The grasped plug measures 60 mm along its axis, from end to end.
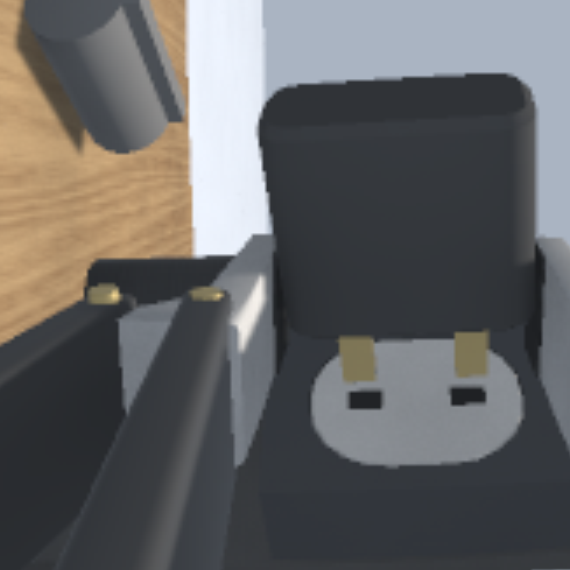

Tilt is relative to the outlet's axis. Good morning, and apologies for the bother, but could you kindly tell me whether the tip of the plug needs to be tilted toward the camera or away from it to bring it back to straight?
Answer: Away
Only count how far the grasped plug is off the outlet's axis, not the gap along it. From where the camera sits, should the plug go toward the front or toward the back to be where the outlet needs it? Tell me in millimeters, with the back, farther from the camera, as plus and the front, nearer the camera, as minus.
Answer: +7.0 mm
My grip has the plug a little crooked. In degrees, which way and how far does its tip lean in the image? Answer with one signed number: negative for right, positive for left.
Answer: -3.1°
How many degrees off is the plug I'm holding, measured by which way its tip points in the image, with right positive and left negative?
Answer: 3.1°
